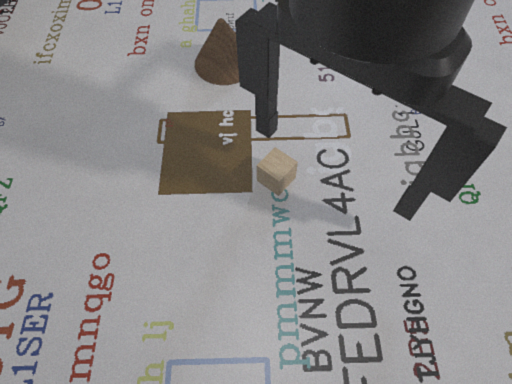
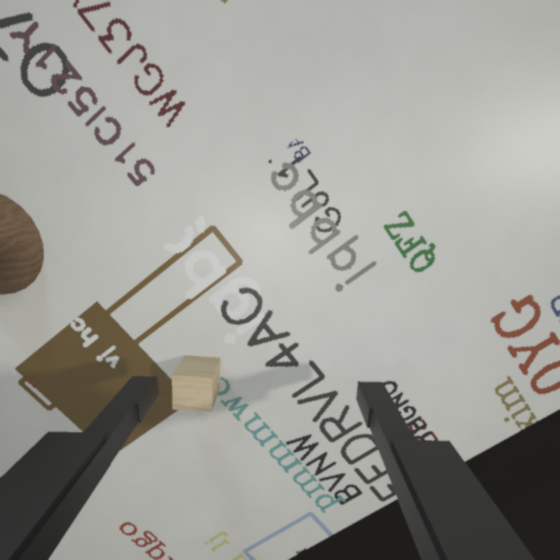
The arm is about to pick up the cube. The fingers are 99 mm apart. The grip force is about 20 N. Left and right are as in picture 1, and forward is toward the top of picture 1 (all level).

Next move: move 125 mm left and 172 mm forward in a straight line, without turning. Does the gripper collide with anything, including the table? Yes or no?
Yes
